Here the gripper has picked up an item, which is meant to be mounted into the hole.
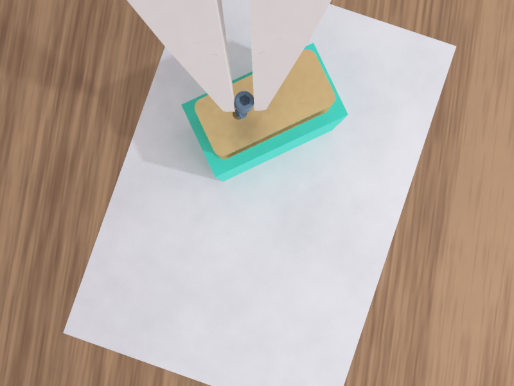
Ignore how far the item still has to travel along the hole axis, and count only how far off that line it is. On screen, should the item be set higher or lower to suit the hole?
higher
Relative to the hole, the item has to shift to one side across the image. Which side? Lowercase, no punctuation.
left
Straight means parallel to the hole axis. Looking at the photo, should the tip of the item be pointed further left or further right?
It should be pointed further right.
